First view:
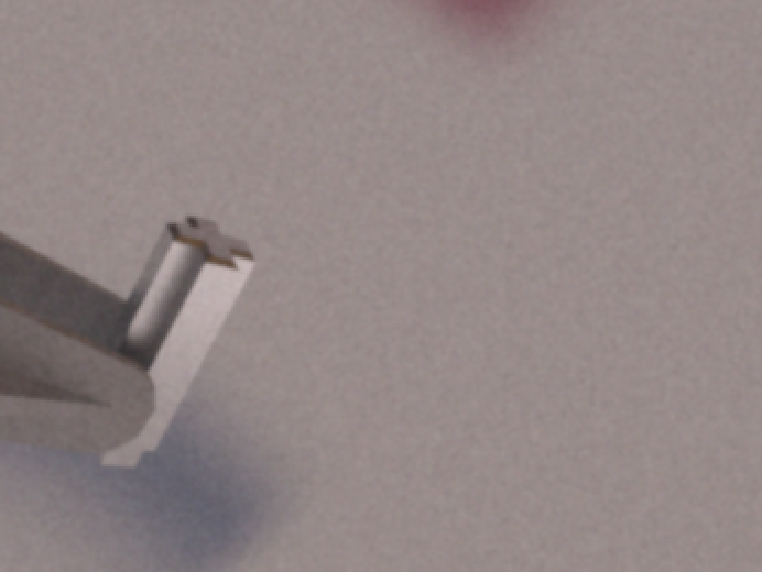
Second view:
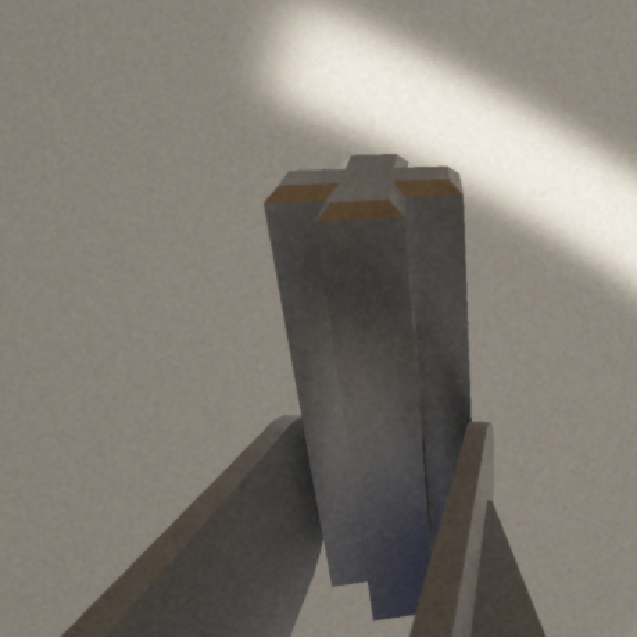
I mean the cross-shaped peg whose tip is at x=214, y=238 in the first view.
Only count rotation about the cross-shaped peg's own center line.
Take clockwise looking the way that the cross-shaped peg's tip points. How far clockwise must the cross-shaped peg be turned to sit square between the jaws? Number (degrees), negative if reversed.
-11

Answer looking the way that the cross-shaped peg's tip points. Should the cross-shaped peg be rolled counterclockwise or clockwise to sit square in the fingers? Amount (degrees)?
counterclockwise, 11°

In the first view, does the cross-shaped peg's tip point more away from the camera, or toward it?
toward

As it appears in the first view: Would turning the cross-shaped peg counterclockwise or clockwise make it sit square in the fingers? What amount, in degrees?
clockwise, 11°
